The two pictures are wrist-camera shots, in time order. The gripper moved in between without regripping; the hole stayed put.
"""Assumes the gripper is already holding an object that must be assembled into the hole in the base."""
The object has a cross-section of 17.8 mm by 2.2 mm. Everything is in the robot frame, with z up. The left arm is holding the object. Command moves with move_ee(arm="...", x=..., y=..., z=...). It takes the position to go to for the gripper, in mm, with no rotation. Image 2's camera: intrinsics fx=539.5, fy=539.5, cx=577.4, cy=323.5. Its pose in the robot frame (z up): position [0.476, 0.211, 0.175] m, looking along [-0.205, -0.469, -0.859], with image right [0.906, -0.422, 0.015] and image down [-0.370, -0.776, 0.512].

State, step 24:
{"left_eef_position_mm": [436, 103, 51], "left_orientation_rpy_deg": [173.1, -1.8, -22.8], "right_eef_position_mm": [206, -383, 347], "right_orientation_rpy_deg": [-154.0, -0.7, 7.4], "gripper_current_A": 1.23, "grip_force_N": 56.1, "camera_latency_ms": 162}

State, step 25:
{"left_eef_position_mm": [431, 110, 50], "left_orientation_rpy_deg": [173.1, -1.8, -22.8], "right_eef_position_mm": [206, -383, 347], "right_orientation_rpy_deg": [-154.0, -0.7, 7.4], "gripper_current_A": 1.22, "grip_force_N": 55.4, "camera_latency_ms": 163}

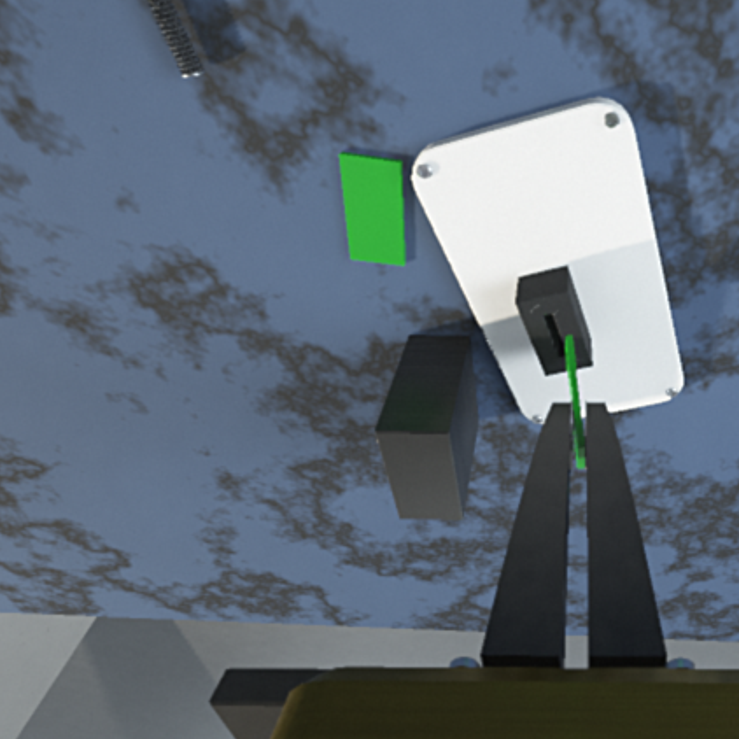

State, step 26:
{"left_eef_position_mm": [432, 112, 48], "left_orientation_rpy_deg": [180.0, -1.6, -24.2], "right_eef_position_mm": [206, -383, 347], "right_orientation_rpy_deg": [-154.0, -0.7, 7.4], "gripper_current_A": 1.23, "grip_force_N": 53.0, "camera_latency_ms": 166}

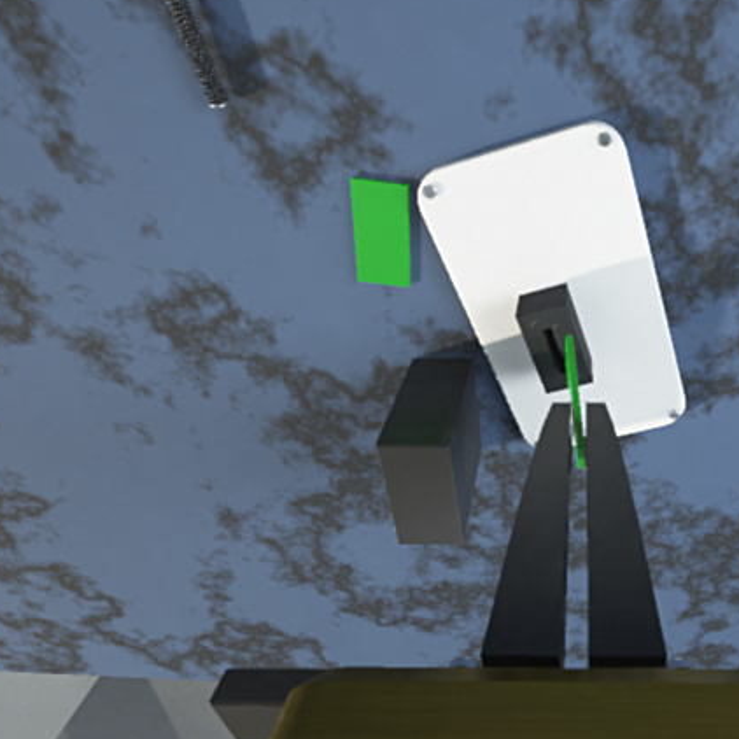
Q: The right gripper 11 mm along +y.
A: move_ee(arm="right", x=206, y=-372, z=347)
